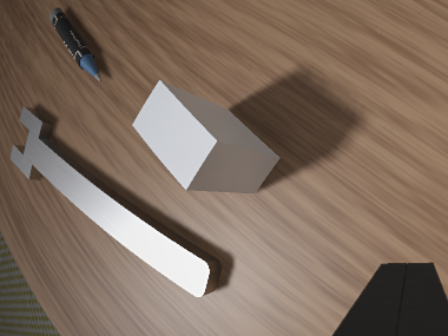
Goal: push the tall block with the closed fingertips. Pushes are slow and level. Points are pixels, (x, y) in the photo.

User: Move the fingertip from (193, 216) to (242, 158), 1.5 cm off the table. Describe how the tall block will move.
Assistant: It slides, and turns counterclockwise by about 45° (seen from above).
